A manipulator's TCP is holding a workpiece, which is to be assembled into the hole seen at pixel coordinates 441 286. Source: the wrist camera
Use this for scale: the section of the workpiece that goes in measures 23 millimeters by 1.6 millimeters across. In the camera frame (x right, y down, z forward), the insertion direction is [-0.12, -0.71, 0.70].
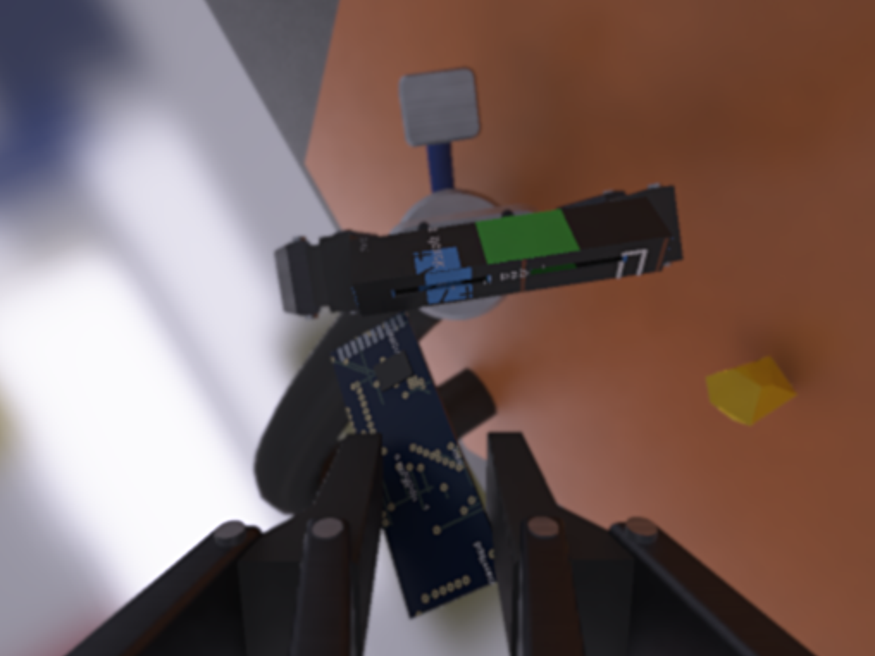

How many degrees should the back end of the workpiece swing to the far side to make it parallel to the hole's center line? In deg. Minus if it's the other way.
-13
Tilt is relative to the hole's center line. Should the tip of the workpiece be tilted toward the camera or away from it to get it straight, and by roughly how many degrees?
Away from the camera, 13°
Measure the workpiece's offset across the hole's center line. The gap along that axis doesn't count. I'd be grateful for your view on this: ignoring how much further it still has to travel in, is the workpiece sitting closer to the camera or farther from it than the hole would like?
farther
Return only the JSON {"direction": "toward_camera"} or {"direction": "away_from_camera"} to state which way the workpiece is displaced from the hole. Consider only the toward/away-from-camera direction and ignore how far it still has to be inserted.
{"direction": "away_from_camera"}
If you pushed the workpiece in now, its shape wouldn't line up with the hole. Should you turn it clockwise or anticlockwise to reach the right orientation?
Turn it clockwise.
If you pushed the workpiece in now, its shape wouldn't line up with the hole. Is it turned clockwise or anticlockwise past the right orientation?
It's turned anticlockwise past it.
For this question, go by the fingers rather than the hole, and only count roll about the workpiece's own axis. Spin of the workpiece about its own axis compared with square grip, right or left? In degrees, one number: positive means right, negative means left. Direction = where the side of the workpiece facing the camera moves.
-25
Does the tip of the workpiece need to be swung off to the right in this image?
Yes.
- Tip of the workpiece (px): x=367, y=332
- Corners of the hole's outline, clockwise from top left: x=393, y=291, x=488, y=276, x=488, y=282, x=394, y=296
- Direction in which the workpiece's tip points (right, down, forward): [-0.34, -0.80, 0.50]
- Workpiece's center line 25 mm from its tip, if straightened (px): x=373, y=417
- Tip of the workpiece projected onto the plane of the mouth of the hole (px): x=367, y=328
